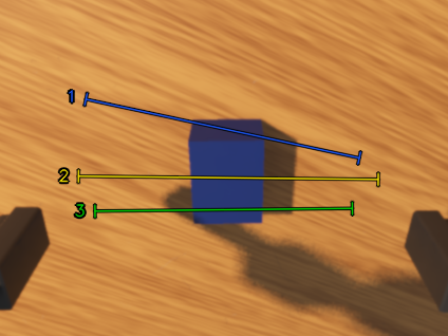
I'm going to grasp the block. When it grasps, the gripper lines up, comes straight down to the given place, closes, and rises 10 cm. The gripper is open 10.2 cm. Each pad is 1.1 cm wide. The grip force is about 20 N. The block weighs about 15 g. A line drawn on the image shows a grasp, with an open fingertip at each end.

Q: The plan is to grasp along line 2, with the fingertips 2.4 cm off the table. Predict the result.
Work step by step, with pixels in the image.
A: Open fingertips: [78, 176] and [378, 179]
Way in: clear.
Between the pads: nothing. They close 0.5 cm short of it.
Answer: The fingers miss it, and close on air.
